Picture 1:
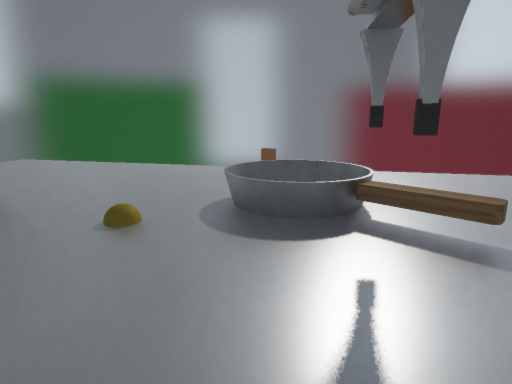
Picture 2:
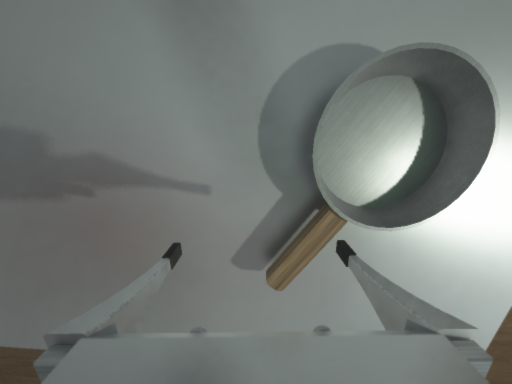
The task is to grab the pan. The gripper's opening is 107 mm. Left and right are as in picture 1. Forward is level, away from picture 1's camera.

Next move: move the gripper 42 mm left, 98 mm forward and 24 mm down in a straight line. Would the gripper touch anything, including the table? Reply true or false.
false
